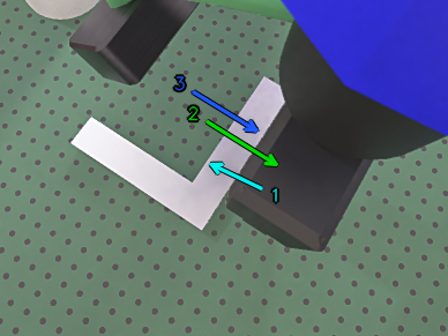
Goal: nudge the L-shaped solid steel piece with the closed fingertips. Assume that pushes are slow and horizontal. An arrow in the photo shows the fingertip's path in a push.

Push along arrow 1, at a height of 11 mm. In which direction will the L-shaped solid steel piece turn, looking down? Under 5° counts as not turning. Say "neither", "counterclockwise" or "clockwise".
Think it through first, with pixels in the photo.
The push goes from [261, 188] to [211, 164].
In the photo, it goes mostly left.
The center of mass is at [191, 157].
The push's line passes through the center of mass.
Pushing left, through the center of mass, slides it with almost no turn.
Answer: neither
